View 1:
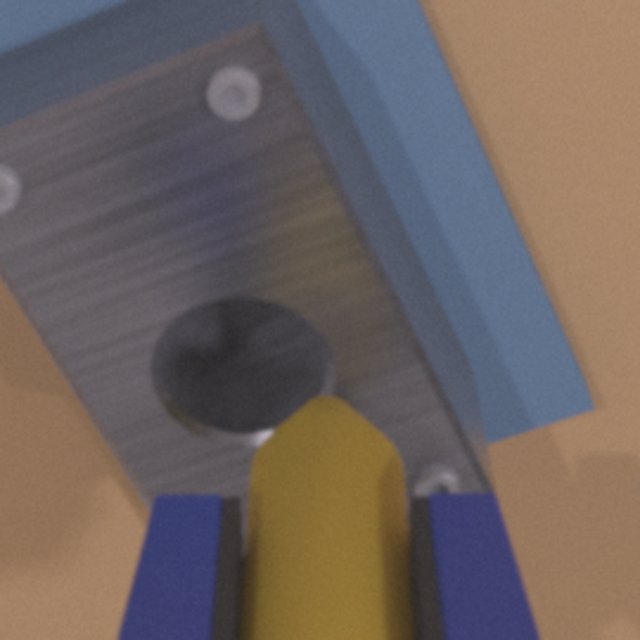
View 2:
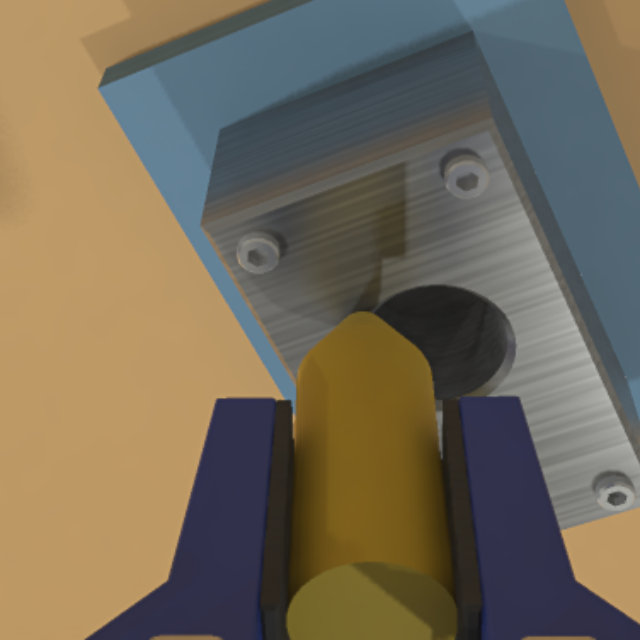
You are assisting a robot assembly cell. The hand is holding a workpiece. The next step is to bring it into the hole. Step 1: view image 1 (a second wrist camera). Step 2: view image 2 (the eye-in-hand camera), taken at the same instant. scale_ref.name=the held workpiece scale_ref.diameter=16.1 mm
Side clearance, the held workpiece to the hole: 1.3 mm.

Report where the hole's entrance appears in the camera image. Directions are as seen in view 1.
x=243, y=373

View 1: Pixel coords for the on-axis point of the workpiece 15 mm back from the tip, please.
x=327, y=512

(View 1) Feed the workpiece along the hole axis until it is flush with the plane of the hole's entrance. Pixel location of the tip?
x=326, y=406

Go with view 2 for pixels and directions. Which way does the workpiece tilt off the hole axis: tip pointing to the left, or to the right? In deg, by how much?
1° left

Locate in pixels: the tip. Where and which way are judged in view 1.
x=327, y=414

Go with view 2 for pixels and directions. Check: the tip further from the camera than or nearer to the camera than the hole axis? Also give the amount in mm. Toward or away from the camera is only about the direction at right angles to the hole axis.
5.1 mm nearer

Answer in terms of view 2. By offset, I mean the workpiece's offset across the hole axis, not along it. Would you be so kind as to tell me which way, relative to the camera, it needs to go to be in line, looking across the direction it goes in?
Away from the camera

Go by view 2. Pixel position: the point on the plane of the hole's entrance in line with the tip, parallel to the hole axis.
x=362, y=321

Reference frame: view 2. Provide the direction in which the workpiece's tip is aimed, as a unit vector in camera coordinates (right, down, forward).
[0.01, -0.42, 0.91]

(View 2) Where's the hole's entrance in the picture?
x=435, y=349

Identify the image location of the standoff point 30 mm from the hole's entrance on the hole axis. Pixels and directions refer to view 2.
x=454, y=543

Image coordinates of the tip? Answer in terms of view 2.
x=362, y=328

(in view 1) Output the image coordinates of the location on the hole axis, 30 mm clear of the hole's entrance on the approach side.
x=228, y=582

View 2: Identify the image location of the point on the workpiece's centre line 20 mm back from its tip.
x=366, y=448

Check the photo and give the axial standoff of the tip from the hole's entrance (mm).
1.4

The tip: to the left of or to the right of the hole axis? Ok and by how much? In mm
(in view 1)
9.5 mm right

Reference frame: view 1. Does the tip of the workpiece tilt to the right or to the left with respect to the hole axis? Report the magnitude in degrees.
1° right
